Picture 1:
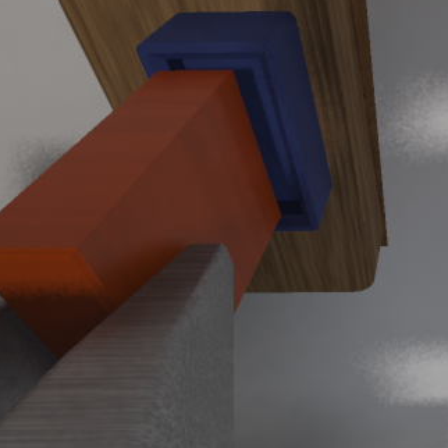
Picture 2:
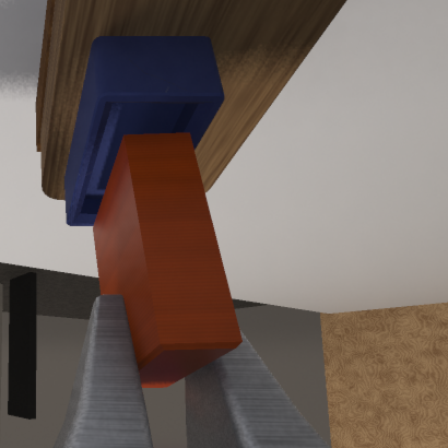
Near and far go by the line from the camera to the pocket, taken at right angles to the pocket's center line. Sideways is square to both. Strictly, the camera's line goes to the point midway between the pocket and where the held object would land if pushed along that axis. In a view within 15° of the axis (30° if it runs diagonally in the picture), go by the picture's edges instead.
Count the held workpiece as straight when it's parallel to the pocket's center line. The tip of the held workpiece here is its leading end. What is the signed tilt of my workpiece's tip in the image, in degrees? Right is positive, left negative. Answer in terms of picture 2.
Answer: -2°

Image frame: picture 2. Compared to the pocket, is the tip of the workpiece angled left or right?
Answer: Left.

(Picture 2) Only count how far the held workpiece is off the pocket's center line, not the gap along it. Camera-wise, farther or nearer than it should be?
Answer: Farther

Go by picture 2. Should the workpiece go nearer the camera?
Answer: Yes

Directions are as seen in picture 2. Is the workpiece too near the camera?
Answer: No
